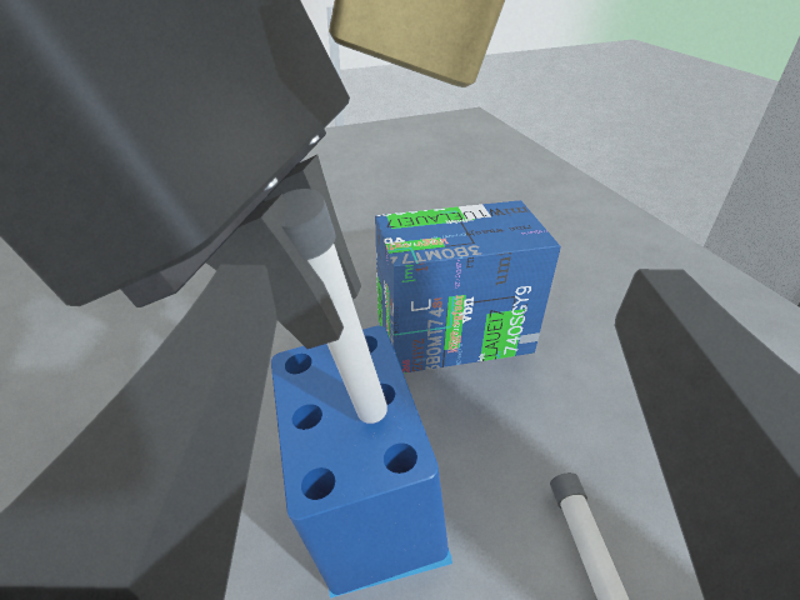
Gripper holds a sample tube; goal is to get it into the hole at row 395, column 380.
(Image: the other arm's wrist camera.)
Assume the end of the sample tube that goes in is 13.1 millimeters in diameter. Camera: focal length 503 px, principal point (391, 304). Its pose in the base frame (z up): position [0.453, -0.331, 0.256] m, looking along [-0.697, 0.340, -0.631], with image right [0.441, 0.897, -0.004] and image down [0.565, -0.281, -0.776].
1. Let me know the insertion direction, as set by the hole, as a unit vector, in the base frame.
[0.03, 0.13, -0.99]
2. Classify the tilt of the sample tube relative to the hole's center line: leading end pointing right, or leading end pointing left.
right
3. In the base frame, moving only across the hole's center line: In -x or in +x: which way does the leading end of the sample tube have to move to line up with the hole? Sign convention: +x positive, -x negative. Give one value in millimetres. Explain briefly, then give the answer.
Move right ≈ 4.9 mm, along [0.25, 0.96, 0.13]
Move away from the camera ≈ 10.9 mm, along [-0.97, 0.25, 0.01]
x: 4.9 × 0.25 + 10.9 × -0.97 = -9.3 mm
Answer: -9.3
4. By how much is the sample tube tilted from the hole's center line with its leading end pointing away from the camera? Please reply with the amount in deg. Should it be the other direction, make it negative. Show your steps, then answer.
If it were straight, the sample tube would be seen about 38° from end-on
It's seen about 31° from end-on
Its tail end leans 38 - 31 = 7° towards the camera, so its leading end points away from the camera
Answer: 7
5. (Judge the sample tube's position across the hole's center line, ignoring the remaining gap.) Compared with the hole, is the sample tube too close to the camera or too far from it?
Too close
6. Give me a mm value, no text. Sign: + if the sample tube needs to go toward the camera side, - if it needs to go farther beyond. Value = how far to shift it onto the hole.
-10.9
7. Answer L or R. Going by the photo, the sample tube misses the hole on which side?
L
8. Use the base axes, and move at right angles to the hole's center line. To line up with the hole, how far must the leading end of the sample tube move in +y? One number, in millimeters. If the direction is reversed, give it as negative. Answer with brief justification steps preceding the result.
Move right ≈ 4.9 mm, along [0.25, 0.96, 0.13]
Move away from the camera ≈ 10.9 mm, along [-0.97, 0.25, 0.01]
y: 4.9 × 0.96 + 10.9 × 0.25 = 7.4 mm
Answer: 7.4
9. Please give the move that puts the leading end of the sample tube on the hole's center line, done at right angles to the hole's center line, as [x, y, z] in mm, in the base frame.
[-9.3, 7.4, 0.7]
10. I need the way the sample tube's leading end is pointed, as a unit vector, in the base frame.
[-0.09, 0.21, -0.97]
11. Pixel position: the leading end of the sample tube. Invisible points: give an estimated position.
(372, 410)
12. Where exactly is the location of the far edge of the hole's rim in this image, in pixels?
(377, 383)
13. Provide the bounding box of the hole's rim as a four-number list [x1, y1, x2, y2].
[365, 383, 395, 407]
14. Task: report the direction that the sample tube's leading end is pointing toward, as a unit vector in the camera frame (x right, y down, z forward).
[0.16, 0.65, 0.75]
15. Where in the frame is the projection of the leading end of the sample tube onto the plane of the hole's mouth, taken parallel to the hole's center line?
(374, 416)
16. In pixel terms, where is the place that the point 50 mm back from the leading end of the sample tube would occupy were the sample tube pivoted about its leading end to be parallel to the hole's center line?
(351, 326)
